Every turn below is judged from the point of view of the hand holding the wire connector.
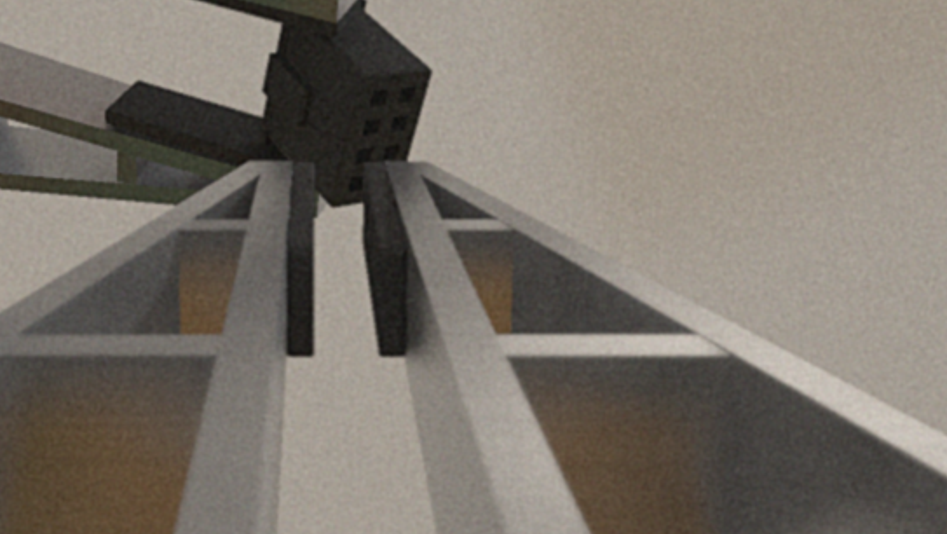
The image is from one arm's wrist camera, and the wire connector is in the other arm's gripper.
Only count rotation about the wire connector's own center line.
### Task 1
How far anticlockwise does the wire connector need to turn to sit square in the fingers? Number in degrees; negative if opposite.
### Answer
-8.0
